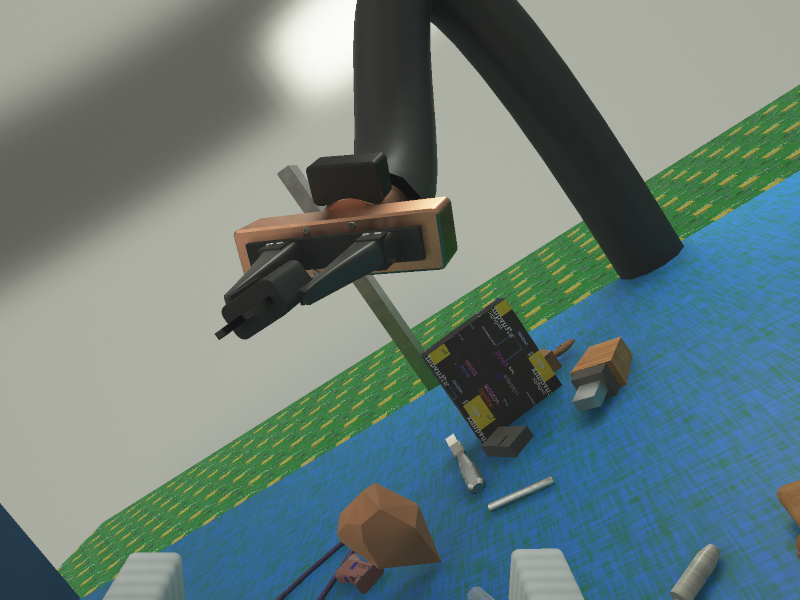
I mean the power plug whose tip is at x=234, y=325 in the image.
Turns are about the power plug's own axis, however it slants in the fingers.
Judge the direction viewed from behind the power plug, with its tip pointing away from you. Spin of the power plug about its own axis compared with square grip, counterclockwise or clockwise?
clockwise

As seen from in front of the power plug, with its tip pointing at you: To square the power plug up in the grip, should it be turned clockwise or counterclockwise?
clockwise

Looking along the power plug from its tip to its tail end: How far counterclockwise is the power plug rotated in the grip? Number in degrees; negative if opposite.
26
